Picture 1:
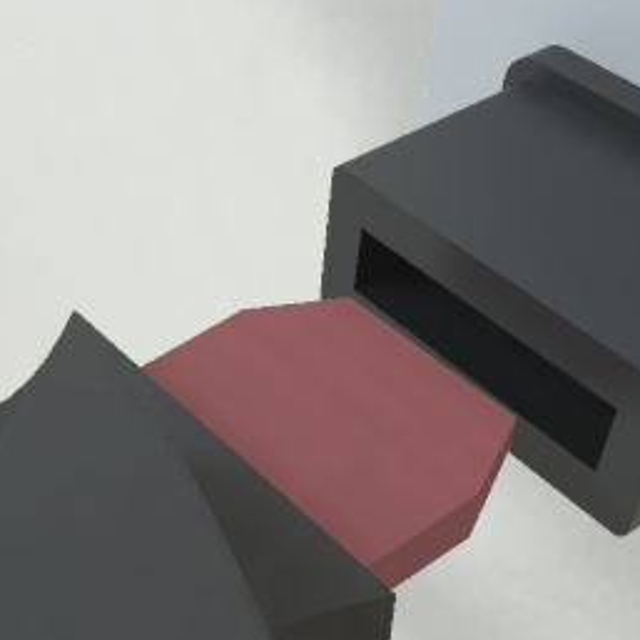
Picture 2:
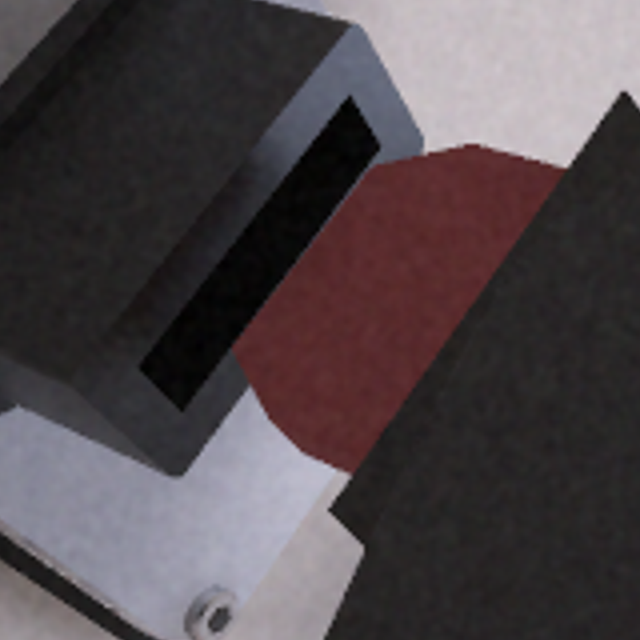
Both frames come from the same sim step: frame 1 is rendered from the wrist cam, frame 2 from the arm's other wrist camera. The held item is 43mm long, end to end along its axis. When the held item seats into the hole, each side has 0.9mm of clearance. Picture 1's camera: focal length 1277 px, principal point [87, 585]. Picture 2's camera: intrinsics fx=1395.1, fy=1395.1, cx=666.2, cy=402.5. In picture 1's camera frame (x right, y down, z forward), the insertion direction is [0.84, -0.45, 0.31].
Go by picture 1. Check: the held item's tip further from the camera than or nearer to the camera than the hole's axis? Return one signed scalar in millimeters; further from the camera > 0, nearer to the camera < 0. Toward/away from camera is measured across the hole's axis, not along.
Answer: 0

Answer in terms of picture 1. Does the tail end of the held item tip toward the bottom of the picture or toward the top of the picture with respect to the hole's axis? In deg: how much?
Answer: 3 degrees down

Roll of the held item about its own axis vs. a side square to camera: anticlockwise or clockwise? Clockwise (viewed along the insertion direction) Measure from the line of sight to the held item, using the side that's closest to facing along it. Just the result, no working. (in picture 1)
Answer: anticlockwise

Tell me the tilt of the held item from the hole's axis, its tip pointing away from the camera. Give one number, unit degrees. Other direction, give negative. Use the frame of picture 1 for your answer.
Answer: -2

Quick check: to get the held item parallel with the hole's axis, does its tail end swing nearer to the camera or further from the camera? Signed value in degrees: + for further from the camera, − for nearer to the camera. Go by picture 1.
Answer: -2

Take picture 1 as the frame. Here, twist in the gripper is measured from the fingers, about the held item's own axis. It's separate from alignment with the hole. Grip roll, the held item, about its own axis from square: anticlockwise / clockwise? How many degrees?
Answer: 4 degrees anticlockwise

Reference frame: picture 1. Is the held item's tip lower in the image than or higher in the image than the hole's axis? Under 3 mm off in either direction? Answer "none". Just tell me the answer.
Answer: none
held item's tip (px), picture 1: [426, 370]
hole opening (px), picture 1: [472, 343]
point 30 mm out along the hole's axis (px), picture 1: [184, 496]
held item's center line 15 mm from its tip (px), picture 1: [286, 455]
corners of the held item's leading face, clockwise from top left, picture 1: [349, 296], [516, 417], [509, 449], [347, 328]
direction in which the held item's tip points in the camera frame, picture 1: [0.82, -0.50, 0.27]
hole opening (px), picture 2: [268, 249]
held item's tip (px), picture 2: [314, 267]
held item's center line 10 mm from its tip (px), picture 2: [404, 299]
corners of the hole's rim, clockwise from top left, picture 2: [349, 93], [381, 147], [182, 413], [136, 367]
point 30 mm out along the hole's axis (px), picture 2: [564, 355]
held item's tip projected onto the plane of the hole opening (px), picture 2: [266, 250]
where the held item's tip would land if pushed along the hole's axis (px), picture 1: [473, 344]

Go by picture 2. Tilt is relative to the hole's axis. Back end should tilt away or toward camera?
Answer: away

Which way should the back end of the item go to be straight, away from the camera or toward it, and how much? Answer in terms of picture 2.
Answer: Away from the camera, 4 degrees.
